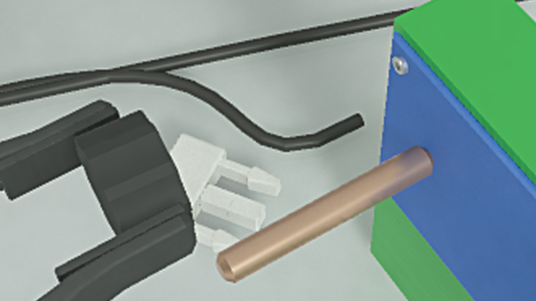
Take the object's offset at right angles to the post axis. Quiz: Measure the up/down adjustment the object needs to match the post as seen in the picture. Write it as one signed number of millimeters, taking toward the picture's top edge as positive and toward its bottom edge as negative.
-26.2 mm
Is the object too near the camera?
Yes
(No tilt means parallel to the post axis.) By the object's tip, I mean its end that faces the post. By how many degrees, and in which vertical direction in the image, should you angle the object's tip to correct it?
3° up
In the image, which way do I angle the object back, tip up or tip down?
Tip up
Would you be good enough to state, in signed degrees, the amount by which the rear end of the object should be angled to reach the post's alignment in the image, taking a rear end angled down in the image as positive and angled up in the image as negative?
+3°
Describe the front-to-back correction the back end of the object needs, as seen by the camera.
Leaning toward the camera
